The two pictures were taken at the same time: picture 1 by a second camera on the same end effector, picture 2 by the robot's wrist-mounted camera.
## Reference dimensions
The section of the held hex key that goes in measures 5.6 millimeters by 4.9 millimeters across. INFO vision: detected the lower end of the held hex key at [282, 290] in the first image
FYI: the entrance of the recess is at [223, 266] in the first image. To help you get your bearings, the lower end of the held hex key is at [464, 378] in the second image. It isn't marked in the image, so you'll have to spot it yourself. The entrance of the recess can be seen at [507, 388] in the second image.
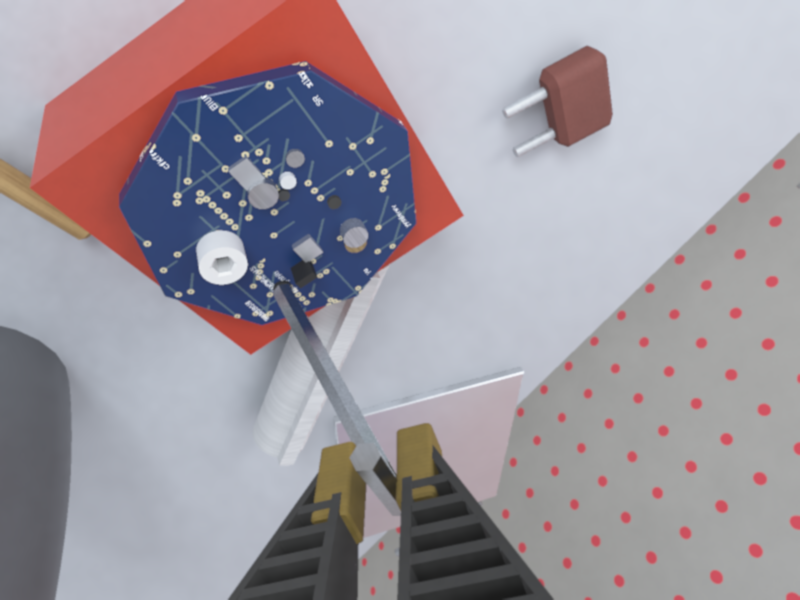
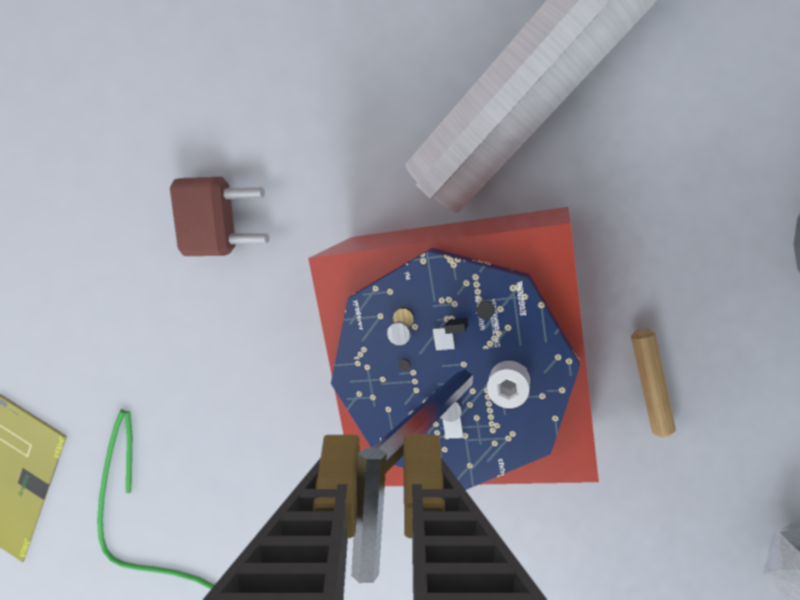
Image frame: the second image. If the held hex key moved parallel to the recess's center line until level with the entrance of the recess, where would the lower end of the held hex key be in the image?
[470, 364]

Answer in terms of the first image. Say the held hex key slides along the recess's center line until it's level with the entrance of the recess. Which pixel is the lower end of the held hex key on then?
[274, 264]

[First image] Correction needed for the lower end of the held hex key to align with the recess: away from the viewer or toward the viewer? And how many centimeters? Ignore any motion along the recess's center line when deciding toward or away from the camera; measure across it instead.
0.31 cm toward

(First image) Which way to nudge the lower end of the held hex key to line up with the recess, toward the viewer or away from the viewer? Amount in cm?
0.31 cm toward

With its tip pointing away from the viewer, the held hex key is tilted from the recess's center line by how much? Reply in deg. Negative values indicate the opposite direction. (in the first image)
-3

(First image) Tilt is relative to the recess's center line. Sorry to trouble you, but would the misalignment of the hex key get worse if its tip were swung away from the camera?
No

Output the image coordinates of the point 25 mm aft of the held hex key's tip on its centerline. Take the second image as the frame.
[438, 403]

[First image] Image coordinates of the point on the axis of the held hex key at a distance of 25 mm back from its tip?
[318, 356]

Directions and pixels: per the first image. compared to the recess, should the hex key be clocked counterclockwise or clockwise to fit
counterclockwise

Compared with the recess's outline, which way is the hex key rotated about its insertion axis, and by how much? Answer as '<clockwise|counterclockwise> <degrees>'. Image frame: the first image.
clockwise 12

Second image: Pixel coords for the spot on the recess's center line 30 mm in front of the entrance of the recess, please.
[499, 433]

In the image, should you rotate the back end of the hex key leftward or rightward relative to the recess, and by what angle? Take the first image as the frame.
Leftward, 9°

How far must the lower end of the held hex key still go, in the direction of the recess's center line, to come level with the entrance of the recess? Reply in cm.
1.15 cm

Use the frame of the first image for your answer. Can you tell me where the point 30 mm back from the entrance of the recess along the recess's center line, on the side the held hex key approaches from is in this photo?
[238, 343]
